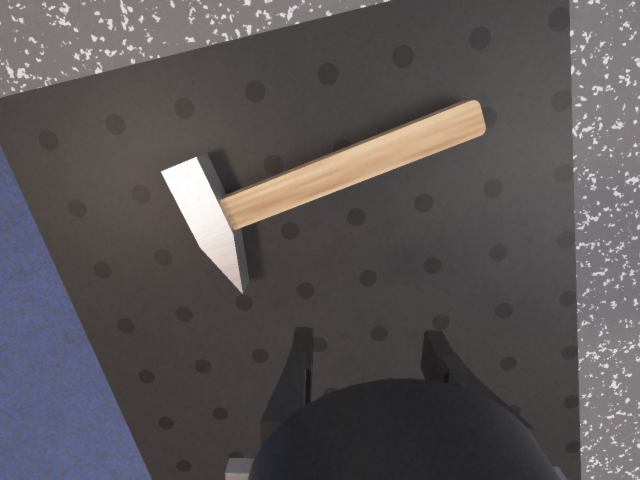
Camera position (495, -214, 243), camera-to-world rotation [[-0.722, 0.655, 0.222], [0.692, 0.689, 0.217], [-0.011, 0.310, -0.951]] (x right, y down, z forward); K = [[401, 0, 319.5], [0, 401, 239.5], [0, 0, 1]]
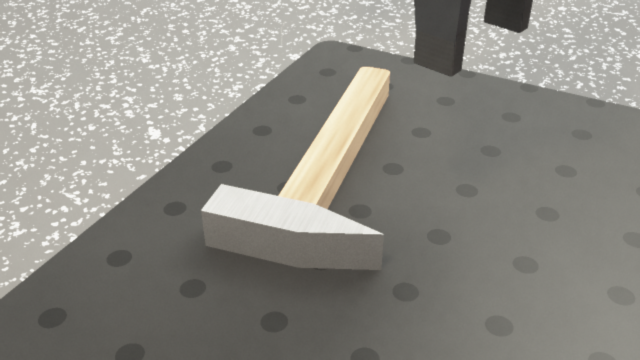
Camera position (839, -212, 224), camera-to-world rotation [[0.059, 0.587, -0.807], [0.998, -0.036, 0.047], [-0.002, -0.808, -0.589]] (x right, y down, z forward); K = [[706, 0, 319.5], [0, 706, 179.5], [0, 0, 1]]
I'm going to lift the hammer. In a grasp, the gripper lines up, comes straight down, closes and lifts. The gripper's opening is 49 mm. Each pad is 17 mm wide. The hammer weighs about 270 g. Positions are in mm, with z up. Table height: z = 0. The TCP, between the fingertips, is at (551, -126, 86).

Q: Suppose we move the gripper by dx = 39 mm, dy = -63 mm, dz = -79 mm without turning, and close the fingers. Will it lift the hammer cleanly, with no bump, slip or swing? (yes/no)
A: yes

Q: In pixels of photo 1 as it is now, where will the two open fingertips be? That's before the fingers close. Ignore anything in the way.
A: (201, 249) and (280, 251)
